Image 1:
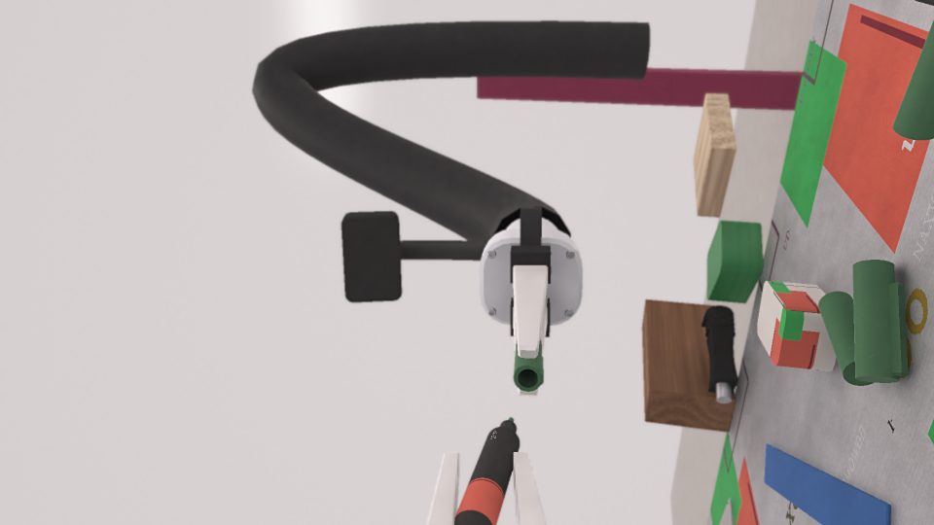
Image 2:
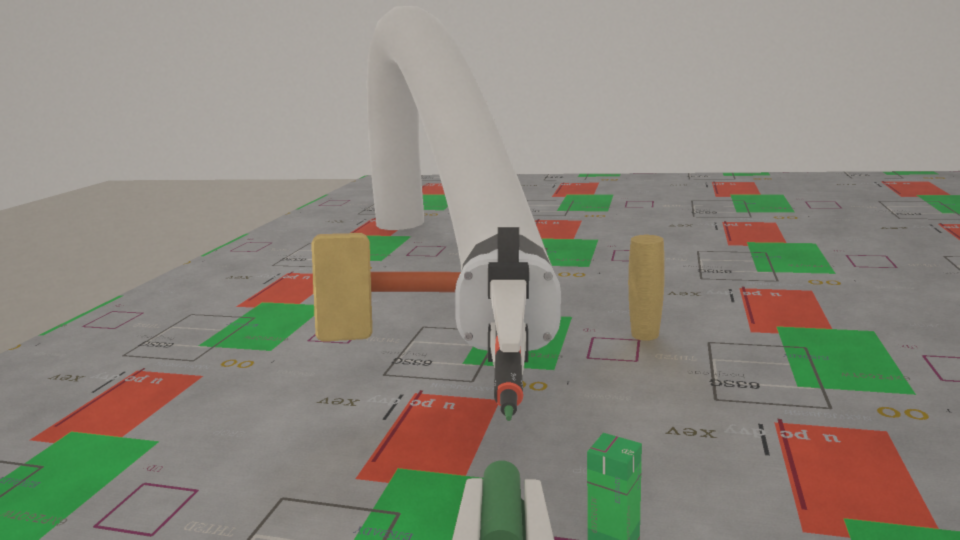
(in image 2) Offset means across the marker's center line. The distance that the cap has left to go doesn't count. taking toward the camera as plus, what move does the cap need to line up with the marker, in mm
+1.5 mm
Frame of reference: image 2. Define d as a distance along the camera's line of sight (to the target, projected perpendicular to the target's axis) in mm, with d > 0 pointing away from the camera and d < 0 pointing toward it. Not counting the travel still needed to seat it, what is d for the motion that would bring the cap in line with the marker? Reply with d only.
-1.5
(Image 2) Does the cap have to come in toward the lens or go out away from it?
in
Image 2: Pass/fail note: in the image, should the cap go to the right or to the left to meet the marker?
To the right
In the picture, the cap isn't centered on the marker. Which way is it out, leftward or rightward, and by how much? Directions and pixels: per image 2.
Leftward, 2.3 mm
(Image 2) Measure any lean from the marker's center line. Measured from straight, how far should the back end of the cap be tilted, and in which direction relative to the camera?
7°, away from the camera
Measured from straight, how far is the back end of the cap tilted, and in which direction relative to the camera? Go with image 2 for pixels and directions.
7°, toward the camera
